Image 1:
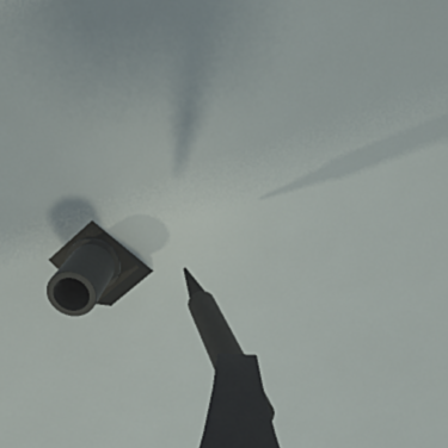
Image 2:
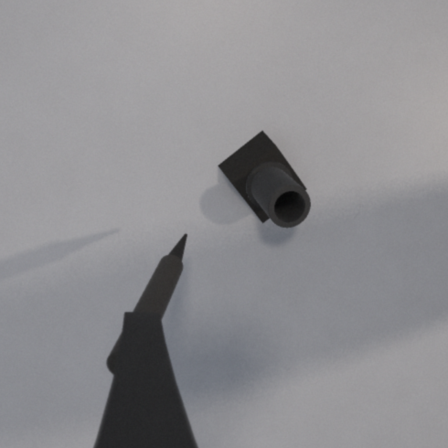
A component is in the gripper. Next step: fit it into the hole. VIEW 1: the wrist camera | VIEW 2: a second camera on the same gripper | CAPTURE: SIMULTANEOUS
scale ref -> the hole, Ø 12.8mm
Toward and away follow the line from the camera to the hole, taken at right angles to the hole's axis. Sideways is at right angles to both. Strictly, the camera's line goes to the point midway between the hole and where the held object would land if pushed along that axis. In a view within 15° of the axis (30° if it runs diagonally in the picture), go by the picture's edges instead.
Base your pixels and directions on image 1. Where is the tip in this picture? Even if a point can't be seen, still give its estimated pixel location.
(184, 269)

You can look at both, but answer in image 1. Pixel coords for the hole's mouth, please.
(71, 294)

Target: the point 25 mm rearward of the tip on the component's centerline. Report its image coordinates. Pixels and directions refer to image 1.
(199, 300)

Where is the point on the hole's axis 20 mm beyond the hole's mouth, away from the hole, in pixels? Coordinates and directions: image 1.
(51, 321)

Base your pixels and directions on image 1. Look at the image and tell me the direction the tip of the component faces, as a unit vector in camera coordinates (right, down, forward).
[-0.26, -0.39, 0.88]

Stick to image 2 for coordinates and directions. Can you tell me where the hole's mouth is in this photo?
(289, 206)

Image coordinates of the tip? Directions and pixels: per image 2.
(185, 234)

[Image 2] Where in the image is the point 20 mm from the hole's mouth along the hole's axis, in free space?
(307, 226)

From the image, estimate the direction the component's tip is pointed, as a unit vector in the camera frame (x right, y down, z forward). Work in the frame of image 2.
[0.26, -0.40, 0.88]

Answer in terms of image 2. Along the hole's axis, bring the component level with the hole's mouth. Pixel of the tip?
(185, 233)

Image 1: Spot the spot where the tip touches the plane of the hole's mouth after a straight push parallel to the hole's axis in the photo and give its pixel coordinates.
(185, 267)

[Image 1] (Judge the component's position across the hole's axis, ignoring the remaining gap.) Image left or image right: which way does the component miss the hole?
Image right

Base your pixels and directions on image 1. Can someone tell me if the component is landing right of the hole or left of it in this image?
It's landing right of it.

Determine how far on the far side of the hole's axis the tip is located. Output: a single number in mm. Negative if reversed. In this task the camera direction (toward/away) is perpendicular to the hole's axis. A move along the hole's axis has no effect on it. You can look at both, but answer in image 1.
-29

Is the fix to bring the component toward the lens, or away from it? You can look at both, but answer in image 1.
Away from the lens, 29 mm.

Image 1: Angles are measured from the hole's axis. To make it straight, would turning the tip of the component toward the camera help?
Yes

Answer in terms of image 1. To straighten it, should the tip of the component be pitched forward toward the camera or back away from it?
The tip should be pitched forward toward the camera.

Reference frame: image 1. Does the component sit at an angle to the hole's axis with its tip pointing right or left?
left

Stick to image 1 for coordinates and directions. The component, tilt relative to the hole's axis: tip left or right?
left

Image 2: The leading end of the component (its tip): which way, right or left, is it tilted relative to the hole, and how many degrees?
Right, 14°

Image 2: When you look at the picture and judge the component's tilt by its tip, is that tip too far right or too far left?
The tip is too far right.
